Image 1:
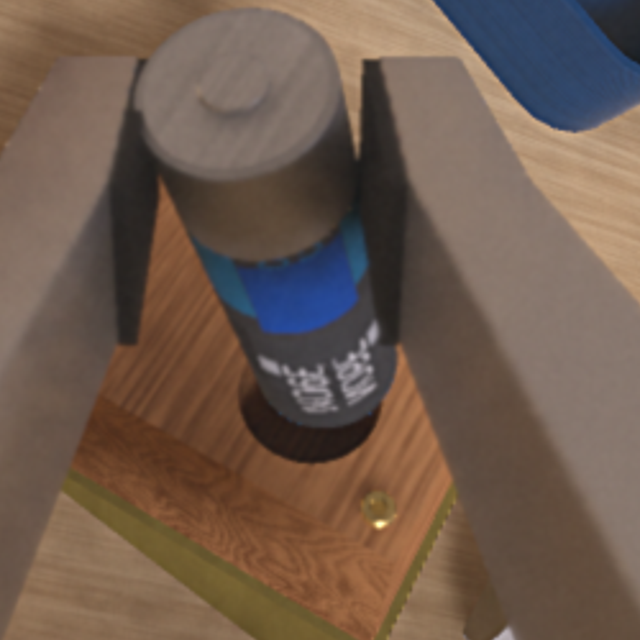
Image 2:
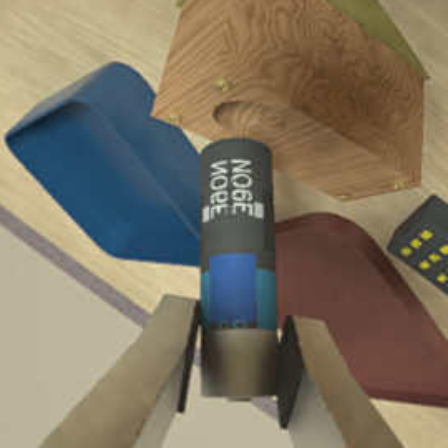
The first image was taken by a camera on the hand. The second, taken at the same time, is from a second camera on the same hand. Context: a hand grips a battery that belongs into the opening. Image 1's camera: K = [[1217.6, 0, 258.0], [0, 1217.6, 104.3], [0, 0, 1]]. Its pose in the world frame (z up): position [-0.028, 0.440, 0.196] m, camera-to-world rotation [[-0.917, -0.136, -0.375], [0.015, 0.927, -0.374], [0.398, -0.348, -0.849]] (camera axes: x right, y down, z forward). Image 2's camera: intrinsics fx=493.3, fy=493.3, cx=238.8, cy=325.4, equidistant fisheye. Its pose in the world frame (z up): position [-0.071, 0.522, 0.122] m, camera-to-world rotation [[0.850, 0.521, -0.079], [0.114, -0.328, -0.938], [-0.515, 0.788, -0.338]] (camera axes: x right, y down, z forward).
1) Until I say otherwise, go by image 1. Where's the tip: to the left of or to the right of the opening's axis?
right

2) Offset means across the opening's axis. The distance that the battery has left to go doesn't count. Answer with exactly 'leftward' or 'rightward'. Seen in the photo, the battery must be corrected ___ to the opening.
leftward

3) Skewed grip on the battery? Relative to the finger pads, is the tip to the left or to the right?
right

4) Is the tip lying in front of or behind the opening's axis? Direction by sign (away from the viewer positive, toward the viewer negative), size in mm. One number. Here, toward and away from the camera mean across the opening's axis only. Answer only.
0

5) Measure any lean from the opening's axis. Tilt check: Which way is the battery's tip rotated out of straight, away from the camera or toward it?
The tip is rotated 3.8° away from the camera.

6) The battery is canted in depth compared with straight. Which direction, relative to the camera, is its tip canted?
Away from the camera

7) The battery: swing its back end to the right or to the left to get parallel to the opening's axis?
right

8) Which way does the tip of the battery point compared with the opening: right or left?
Right
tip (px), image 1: (326, 359)
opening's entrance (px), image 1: (310, 393)
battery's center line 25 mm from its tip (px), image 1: (301, 284)
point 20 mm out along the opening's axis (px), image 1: (315, 334)
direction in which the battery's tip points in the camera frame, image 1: [0.18, 0.55, 0.81]
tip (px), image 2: (236, 153)
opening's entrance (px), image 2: (249, 120)
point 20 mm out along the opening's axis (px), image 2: (238, 179)
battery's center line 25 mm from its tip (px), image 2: (237, 233)
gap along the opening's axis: 12 mm
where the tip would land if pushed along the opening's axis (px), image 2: (242, 118)
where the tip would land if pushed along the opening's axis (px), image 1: (322, 392)
